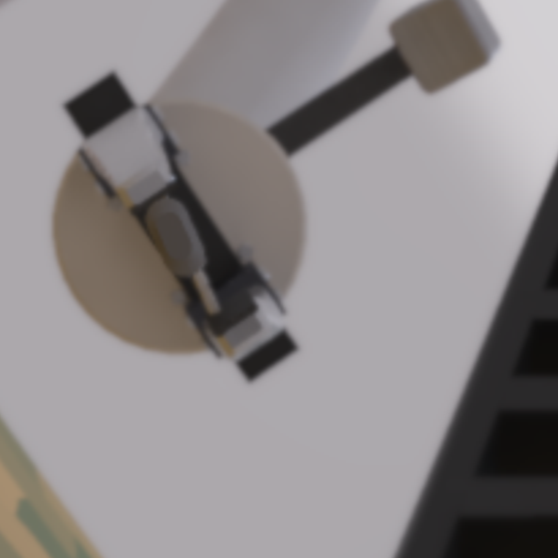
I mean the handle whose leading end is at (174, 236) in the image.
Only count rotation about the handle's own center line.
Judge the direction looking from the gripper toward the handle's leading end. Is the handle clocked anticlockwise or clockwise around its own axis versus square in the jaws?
anticlockwise
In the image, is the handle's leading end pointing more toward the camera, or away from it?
toward
